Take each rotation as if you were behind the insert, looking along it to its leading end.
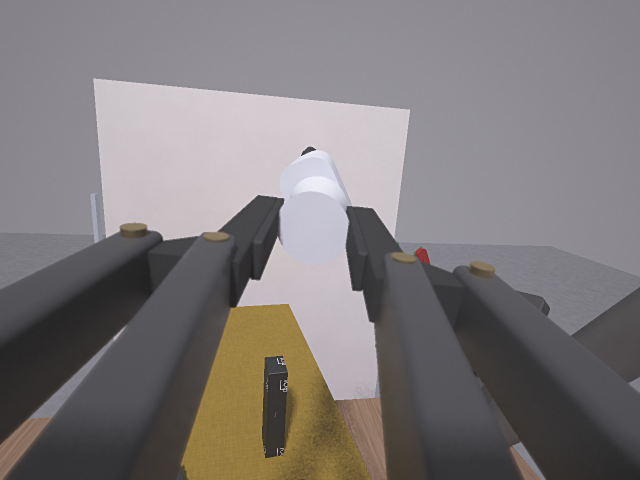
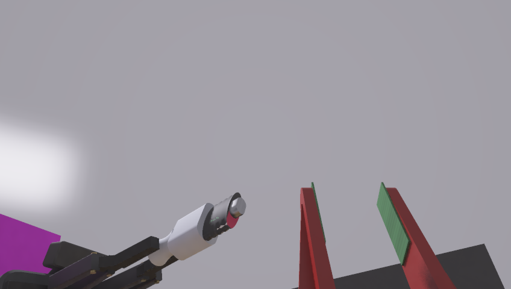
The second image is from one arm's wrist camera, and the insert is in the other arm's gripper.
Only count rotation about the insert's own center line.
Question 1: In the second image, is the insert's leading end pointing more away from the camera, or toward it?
toward
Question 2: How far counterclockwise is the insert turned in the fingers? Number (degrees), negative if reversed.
30
